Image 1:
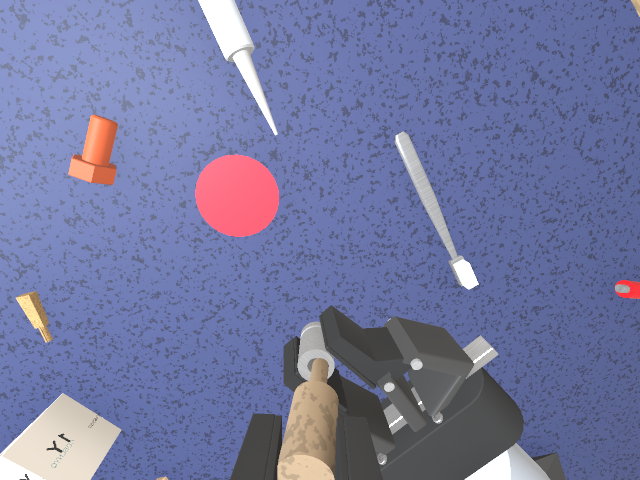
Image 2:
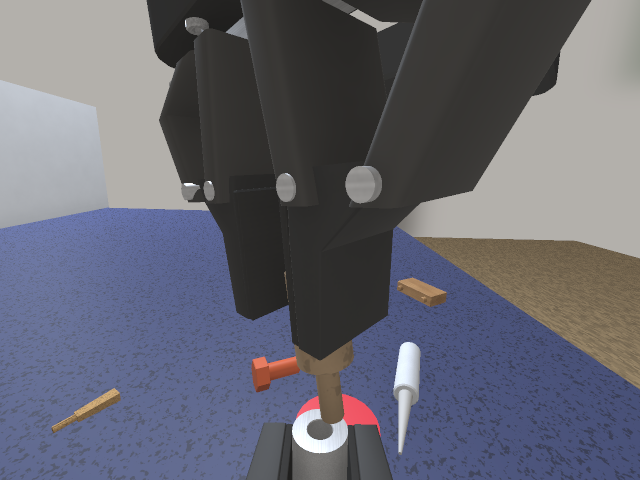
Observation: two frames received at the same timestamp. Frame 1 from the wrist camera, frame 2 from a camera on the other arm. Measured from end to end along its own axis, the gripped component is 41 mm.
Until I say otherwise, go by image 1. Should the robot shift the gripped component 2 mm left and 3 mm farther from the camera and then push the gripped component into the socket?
No. Swing the gripped component's back end 6° right and 5° closer to the camera, pivoting on its tip. Then make that move, and push it straight in.

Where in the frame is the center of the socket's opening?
(316, 366)

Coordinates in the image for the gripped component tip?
(320, 364)

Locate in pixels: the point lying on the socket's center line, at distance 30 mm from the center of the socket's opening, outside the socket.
(315, 430)

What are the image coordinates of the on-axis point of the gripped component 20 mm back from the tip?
(314, 408)

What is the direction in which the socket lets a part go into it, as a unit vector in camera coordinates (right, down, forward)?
[0.00, -0.19, 0.98]

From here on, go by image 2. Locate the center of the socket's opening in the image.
(320, 428)

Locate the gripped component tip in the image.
(332, 415)

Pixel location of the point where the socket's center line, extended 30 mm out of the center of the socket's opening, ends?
(321, 321)

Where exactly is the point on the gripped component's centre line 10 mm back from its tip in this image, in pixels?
(328, 380)

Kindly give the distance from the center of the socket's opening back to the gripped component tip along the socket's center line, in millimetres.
3

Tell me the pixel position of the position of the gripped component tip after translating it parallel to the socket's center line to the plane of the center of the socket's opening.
(332, 426)

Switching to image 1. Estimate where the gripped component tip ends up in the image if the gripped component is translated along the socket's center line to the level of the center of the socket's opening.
(320, 359)

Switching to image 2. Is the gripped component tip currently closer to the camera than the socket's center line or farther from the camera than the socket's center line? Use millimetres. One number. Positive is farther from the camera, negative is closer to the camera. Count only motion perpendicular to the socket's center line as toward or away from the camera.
1

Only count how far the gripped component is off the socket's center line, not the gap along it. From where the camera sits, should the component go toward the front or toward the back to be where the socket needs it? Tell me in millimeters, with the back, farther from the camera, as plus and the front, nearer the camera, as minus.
-1 mm
